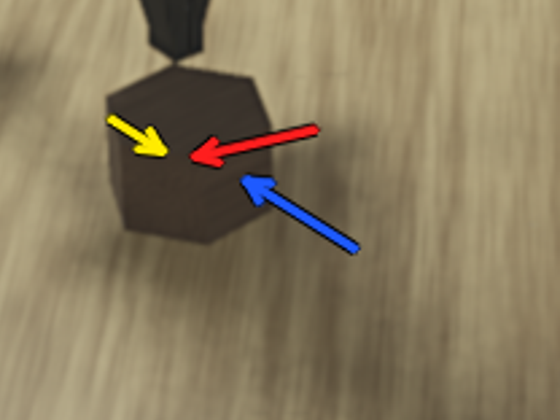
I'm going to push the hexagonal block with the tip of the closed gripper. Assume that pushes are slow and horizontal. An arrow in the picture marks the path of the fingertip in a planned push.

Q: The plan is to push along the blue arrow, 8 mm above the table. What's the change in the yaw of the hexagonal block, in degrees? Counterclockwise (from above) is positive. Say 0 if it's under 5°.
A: 9
